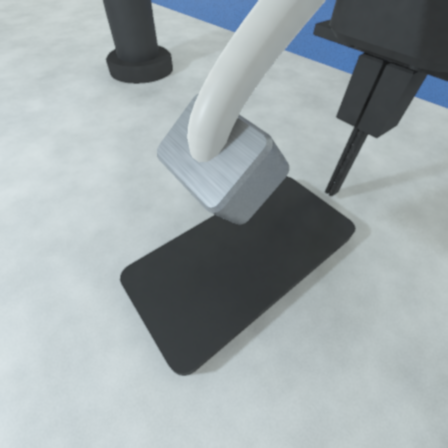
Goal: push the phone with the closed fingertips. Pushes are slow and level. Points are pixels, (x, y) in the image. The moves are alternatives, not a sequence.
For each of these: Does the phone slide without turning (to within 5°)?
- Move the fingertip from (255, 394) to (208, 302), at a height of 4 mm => No.
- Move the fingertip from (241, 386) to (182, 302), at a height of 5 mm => No.
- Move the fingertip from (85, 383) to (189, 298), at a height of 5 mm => Yes.
